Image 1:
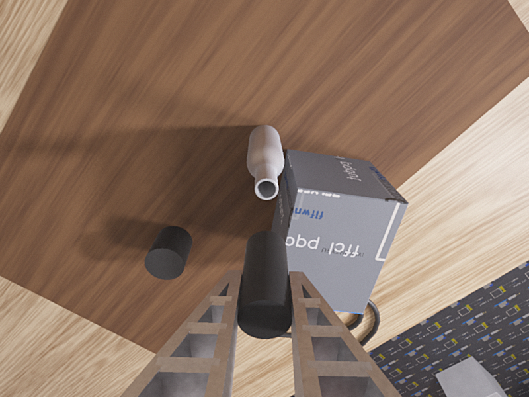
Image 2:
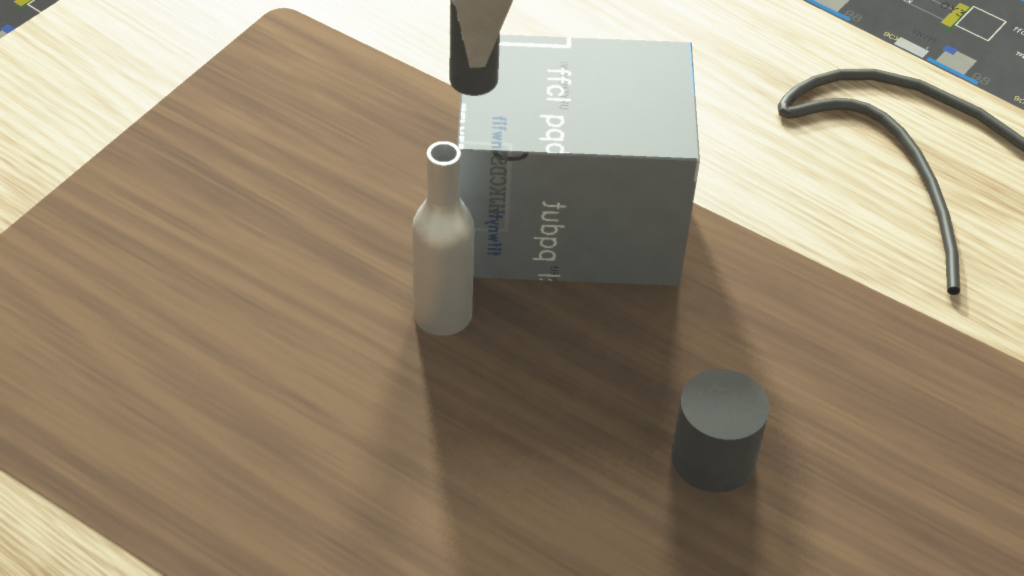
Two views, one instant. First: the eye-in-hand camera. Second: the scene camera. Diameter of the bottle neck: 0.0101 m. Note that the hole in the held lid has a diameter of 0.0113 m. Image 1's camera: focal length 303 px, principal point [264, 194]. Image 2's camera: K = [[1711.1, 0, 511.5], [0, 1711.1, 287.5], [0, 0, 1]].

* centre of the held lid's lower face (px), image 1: [266, 247]
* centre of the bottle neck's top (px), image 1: [266, 189]
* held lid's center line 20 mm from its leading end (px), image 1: [265, 288]
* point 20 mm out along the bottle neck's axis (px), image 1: [267, 212]
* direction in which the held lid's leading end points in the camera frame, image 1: [0.02, -0.44, 0.90]
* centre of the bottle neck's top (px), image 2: [443, 153]
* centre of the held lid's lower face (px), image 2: [473, 79]
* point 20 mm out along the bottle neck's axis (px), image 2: [444, 104]
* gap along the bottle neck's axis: 29.5 mm
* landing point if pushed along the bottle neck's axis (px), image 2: [471, 152]
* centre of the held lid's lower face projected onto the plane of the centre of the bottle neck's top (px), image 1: [265, 206]
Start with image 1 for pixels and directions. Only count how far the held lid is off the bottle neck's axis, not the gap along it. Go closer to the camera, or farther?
Closer.
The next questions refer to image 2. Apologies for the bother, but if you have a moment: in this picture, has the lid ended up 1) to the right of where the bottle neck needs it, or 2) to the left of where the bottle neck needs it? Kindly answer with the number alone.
1
